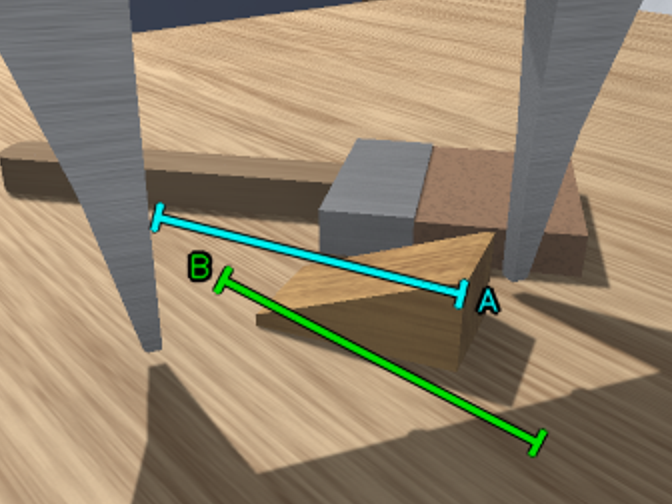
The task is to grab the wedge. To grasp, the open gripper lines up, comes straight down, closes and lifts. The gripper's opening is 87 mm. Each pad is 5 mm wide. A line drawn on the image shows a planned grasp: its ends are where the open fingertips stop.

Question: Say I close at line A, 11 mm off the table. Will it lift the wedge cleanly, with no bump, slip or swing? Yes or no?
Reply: No
